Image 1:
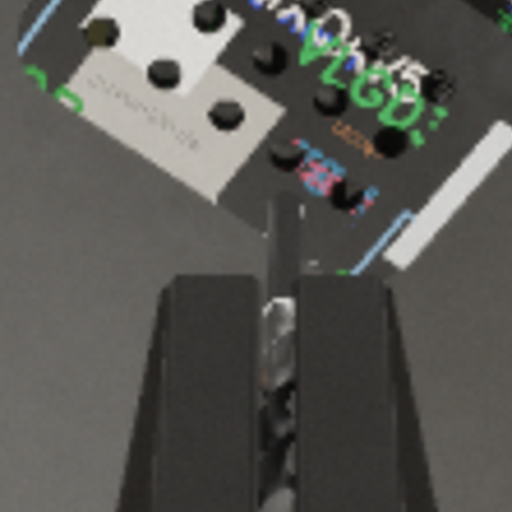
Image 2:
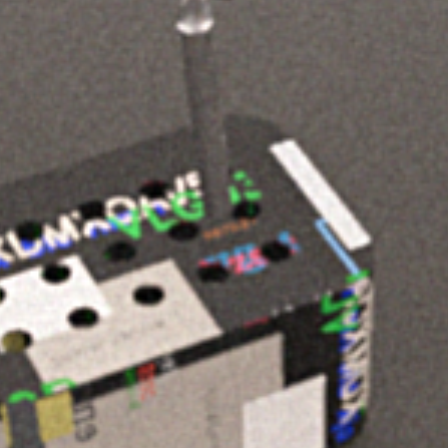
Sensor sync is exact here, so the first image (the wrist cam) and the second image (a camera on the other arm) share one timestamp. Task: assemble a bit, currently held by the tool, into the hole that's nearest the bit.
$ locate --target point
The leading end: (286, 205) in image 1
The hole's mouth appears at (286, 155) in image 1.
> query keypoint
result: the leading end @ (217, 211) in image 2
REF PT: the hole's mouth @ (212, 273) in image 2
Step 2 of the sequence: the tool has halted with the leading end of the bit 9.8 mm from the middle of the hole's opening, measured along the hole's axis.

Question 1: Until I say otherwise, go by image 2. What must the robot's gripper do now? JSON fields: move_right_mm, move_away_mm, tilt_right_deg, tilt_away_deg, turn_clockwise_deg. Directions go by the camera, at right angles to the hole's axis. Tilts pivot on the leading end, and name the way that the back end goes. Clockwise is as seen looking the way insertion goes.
{"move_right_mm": -0.8, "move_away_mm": 0.4, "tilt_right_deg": 4, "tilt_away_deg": -1, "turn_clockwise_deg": 0}
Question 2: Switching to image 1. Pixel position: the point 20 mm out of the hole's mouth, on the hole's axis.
(286, 245)
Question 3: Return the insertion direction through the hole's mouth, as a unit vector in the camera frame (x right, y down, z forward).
[0.01, -0.41, 0.91]
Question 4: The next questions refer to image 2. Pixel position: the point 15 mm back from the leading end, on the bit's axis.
(204, 102)
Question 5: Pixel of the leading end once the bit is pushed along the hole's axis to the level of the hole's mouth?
(220, 275)
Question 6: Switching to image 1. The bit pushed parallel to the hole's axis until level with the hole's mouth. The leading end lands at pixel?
(287, 163)
